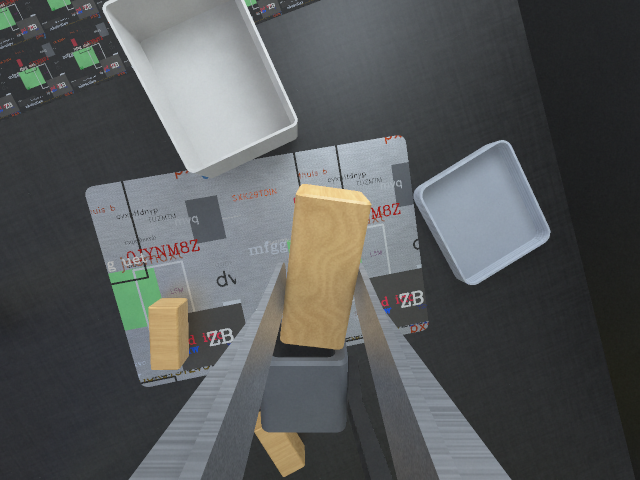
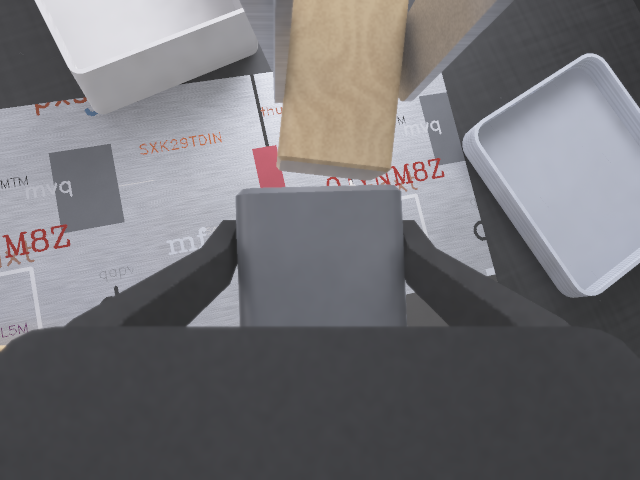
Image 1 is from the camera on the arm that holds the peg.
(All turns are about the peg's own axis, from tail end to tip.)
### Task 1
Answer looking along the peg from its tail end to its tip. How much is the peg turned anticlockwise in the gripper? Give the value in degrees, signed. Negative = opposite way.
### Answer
0
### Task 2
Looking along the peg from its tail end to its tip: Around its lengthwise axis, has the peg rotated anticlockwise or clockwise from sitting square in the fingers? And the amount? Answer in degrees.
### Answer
0 degrees
